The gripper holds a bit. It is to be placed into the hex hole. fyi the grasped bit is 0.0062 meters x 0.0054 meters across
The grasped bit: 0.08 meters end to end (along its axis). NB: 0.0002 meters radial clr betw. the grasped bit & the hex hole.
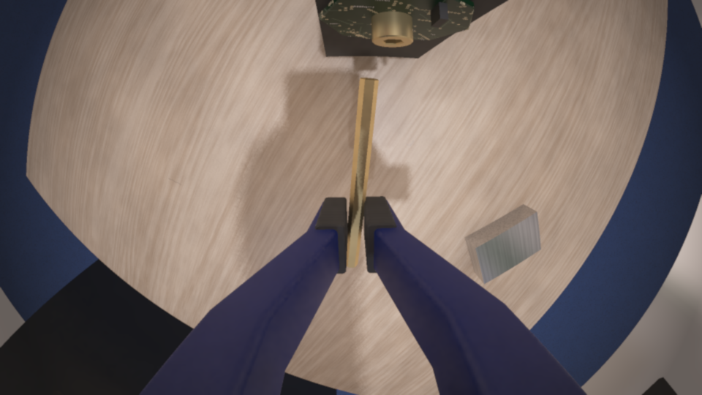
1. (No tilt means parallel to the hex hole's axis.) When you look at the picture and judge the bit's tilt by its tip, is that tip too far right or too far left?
The tip is too far right.
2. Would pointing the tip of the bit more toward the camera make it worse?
Yes
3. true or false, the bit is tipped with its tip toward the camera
true
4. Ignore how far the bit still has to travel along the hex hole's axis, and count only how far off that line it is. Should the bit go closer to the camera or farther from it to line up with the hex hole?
Closer
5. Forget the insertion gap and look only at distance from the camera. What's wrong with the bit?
Too far from the camera.
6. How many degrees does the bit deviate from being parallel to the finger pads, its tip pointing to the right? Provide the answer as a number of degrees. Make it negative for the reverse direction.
6
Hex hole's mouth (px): (392, 42)
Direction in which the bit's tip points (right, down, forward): [0.08, -0.87, -0.49]
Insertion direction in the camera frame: [-0.02, -0.96, -0.29]
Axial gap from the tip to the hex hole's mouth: 11.9 mm
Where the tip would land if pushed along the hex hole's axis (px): (368, 44)
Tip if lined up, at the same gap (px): (393, 77)
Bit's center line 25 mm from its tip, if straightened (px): (370, 153)
